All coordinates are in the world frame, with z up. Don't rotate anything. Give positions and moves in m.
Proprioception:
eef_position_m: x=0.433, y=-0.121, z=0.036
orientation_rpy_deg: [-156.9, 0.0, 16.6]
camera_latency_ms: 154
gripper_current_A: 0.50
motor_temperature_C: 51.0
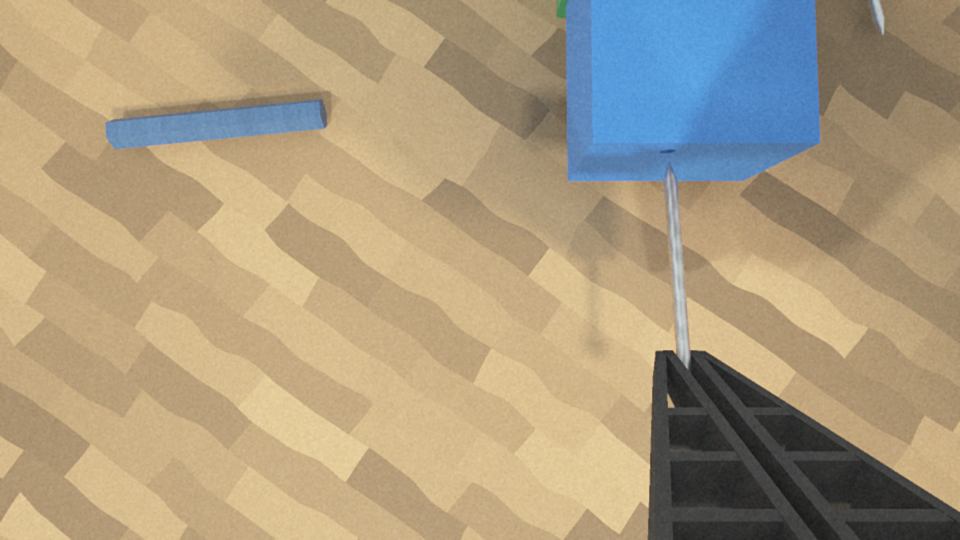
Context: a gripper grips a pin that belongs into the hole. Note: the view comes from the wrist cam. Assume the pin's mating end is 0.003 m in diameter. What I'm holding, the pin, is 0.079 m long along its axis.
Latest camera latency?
154 ms
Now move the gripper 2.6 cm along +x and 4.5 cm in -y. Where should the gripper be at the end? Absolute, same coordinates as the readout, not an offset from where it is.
x=0.459, y=-0.166, z=0.036
